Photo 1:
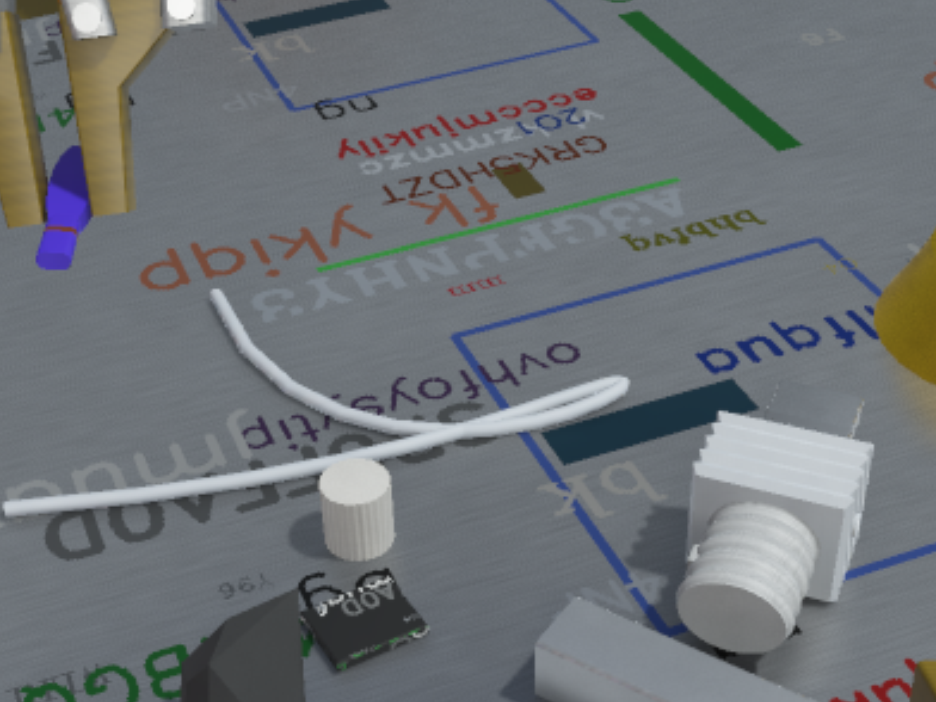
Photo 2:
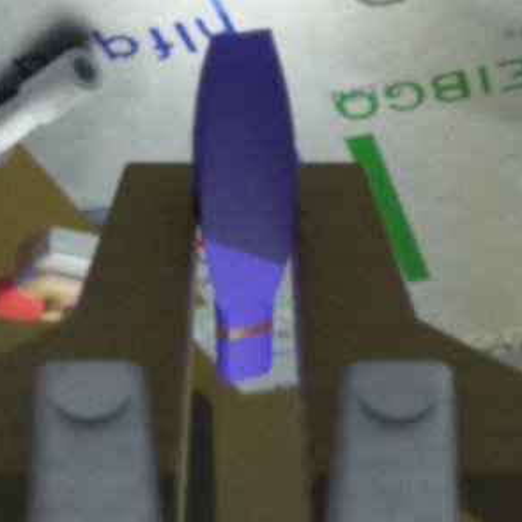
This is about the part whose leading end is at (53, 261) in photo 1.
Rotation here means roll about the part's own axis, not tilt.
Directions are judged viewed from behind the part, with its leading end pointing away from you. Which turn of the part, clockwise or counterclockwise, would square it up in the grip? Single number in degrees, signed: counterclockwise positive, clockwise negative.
-11.8
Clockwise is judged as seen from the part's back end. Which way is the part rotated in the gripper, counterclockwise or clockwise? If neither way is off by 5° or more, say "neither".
counterclockwise
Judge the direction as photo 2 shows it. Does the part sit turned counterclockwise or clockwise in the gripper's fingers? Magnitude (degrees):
counterclockwise, 11.8°
